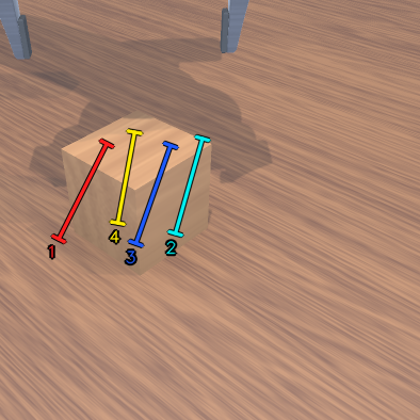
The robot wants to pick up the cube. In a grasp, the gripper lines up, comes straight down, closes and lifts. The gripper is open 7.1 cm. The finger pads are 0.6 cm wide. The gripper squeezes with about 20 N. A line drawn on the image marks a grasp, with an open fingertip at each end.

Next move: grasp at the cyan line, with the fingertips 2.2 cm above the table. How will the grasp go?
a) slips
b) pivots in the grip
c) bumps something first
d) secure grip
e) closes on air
a
